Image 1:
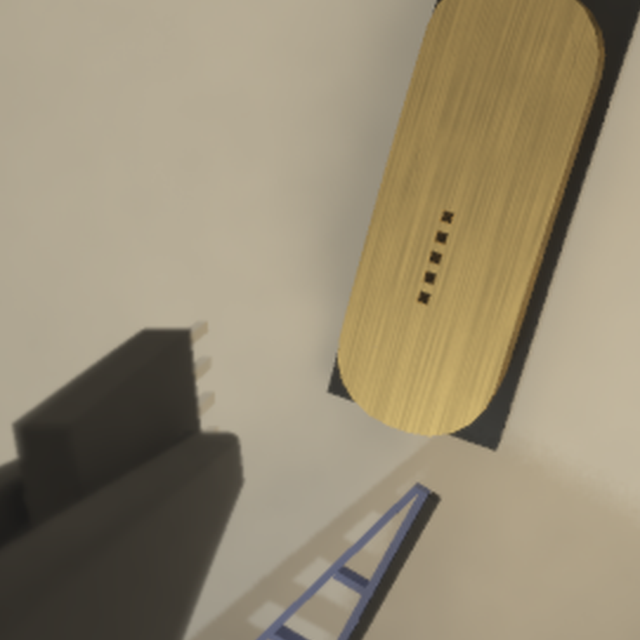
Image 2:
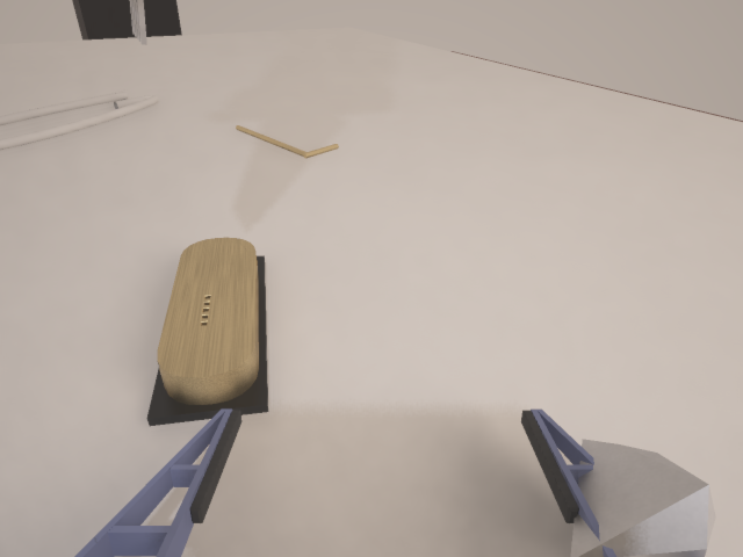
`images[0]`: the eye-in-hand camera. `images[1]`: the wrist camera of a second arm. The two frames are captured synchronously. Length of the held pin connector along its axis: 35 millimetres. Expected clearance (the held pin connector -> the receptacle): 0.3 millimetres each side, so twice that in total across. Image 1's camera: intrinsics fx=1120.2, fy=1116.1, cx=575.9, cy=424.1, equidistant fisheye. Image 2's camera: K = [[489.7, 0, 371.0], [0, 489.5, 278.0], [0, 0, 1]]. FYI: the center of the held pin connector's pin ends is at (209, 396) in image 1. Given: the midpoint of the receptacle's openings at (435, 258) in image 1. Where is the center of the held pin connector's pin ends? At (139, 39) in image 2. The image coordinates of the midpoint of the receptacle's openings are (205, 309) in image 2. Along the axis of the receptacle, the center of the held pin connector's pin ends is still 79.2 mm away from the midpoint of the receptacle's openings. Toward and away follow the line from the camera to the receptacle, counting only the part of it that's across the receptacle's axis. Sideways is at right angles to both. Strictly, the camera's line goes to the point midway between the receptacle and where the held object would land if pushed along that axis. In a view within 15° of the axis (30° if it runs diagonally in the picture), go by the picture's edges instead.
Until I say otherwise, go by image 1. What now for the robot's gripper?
Tilt the held pin connector's rear end 6.6 deg to the left, pivoting on its tip. Turn it 17.8 deg clockwise, as seen from its rear end. Move the held pin connector 3.2 mm to the right and 0.6 mm toward the bottom of the picture. Then guide it straight in.
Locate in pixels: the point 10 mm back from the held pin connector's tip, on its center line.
(175, 431)
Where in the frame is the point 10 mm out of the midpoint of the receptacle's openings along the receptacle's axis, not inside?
(419, 269)
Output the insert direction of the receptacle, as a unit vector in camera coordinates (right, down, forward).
[0.12, -0.31, 0.94]
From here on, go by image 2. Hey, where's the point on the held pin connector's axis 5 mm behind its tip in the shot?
(137, 14)
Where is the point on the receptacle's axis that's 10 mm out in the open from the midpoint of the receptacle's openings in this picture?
(201, 284)
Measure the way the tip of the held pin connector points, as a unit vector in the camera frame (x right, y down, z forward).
[-0.15, 0.84, 0.51]
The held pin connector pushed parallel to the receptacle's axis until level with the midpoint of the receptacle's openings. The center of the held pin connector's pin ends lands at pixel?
(195, 311)
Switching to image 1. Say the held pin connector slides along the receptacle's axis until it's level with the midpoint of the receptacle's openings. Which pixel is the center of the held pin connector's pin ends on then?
(415, 254)
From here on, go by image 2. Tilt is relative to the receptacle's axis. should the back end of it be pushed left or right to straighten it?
left
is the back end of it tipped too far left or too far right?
right
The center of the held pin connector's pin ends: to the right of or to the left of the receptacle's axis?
Left
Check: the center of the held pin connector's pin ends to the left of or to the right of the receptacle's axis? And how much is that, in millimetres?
3.3 mm left
